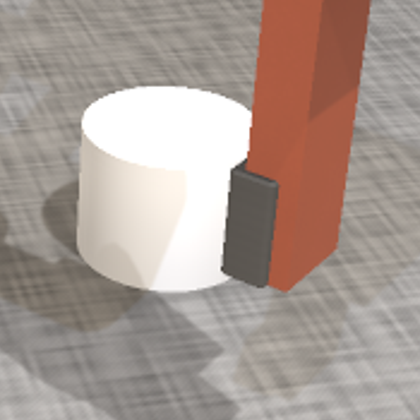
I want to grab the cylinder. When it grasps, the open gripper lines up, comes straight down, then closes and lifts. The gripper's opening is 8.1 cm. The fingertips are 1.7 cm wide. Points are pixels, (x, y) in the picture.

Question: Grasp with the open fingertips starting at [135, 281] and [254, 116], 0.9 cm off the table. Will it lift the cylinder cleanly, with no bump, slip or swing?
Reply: Yes
